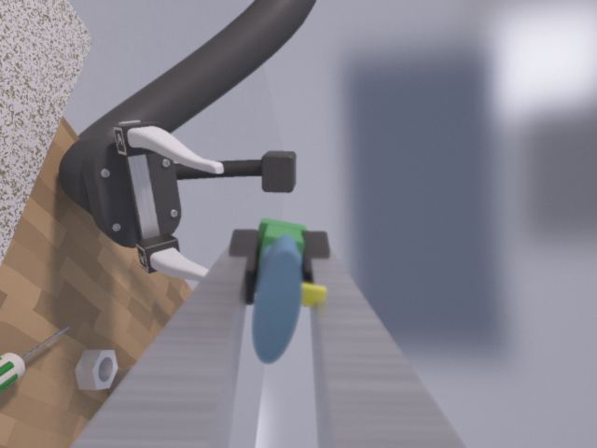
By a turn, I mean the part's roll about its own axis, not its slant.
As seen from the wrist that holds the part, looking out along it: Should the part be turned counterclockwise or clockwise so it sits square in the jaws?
Counterclockwise
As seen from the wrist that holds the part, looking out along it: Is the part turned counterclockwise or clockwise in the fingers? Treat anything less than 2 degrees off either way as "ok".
Clockwise
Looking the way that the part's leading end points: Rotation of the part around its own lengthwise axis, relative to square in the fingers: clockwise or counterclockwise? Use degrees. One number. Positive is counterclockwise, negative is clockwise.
-9
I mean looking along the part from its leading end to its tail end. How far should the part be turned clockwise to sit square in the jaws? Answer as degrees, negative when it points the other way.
9
